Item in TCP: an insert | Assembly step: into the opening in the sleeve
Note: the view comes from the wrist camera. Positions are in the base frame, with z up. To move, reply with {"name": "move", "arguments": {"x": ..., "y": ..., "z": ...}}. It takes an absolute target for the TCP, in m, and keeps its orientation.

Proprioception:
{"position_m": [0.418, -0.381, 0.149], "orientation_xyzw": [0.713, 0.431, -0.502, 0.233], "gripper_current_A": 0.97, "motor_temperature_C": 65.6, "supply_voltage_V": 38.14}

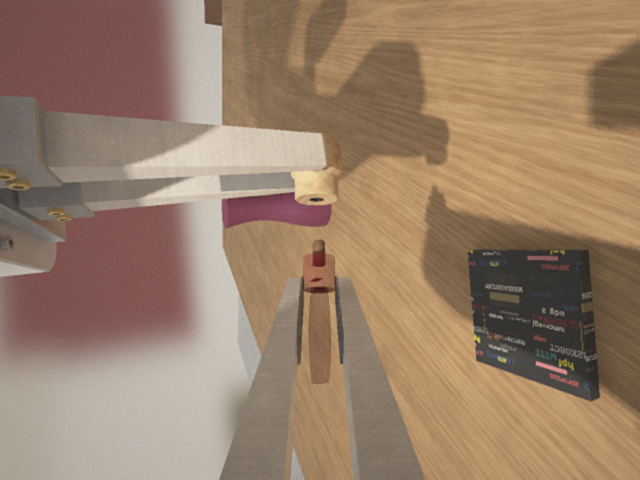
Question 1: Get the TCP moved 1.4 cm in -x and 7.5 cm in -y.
{"name": "move", "arguments": {"x": 0.404, "y": -0.456, "z": 0.149}}
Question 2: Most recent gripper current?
0.97 A
